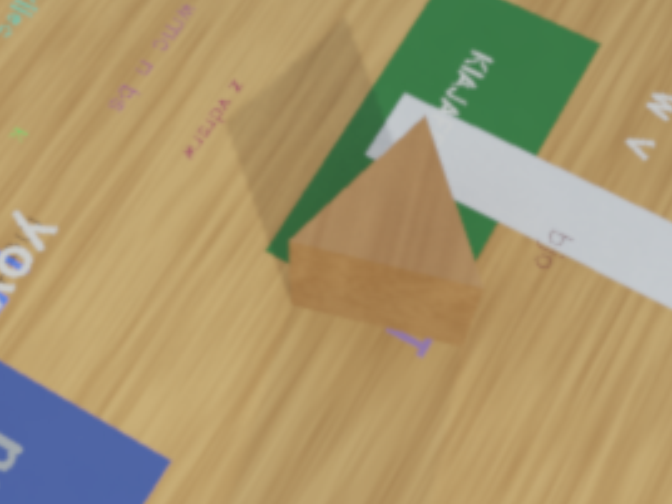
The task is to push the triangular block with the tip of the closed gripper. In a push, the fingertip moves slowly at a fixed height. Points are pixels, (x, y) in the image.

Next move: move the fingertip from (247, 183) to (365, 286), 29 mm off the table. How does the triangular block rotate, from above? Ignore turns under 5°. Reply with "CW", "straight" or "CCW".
CCW
